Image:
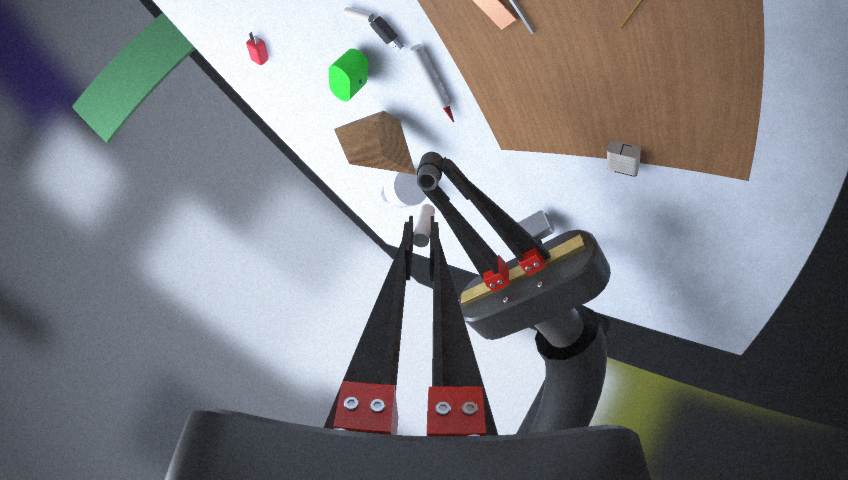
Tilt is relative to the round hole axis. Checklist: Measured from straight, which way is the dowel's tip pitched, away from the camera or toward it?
The tip is pitched 2° away from the camera.

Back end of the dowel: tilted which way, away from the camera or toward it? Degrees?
Toward the camera, 2°

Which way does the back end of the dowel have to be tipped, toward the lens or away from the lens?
Away from the lens

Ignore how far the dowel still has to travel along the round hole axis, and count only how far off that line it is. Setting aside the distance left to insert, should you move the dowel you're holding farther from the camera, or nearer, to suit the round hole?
Nearer

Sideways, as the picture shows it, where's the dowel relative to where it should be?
Too far right
